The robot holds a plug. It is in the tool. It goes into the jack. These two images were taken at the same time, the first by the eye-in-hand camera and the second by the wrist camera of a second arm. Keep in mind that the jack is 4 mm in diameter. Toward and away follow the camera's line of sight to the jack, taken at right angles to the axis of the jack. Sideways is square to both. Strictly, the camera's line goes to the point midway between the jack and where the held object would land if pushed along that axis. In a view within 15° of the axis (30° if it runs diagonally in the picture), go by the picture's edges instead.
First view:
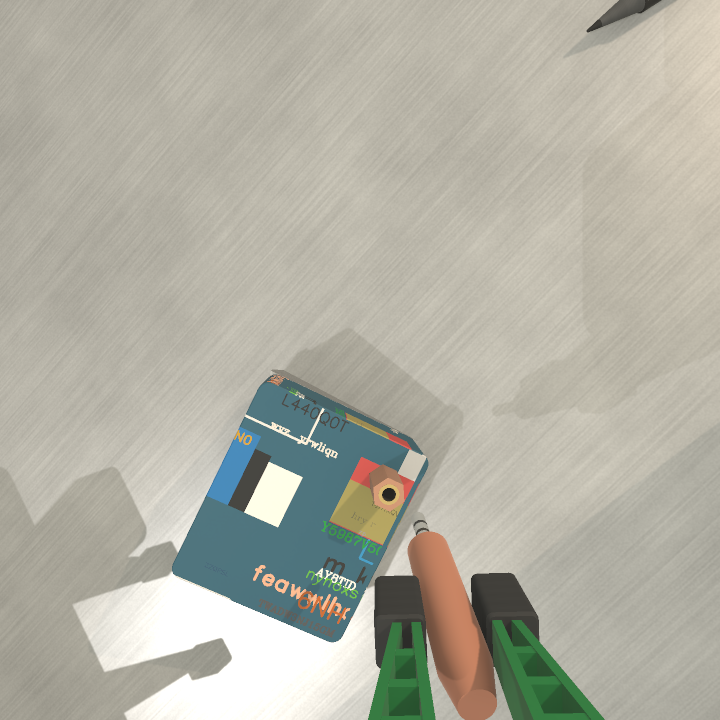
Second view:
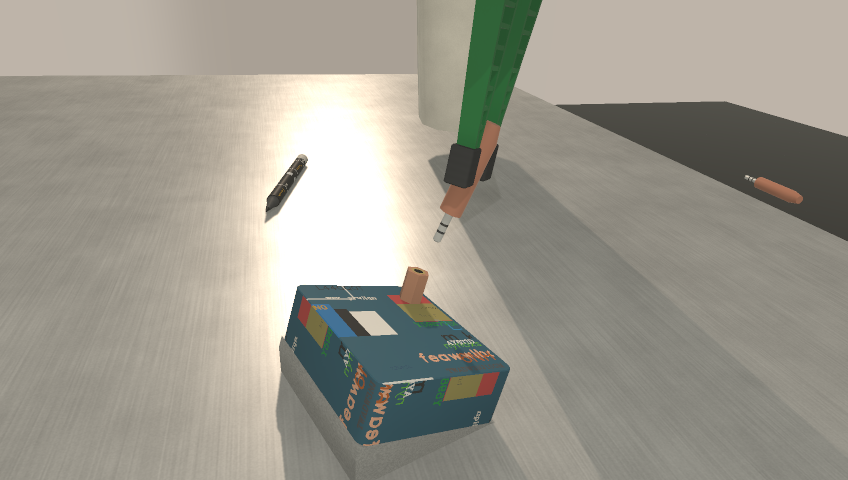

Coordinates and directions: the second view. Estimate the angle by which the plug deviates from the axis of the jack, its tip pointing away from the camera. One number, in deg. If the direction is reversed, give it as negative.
+4
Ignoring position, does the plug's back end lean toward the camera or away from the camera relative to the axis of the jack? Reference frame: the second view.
toward
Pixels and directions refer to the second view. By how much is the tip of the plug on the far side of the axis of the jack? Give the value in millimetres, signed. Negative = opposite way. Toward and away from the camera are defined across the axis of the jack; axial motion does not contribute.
+4.8
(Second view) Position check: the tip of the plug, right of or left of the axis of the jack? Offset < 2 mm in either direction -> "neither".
right
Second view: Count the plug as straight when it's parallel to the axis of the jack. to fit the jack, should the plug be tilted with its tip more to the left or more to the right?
right
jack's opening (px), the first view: (388, 494)
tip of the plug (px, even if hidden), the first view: (417, 516)
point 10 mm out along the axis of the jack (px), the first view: (393, 507)
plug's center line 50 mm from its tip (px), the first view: (471, 687)
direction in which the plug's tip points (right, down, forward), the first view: [-0.06, -0.24, 0.97]
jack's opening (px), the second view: (418, 271)
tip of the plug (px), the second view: (436, 240)
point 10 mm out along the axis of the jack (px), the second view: (425, 249)
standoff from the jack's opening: 13.4 mm
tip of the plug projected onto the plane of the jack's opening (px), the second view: (427, 270)
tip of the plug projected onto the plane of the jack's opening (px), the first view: (408, 498)
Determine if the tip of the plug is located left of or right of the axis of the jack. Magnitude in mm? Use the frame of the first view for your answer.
right, 4.8 mm
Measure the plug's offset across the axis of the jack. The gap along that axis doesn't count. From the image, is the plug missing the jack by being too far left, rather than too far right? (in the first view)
No
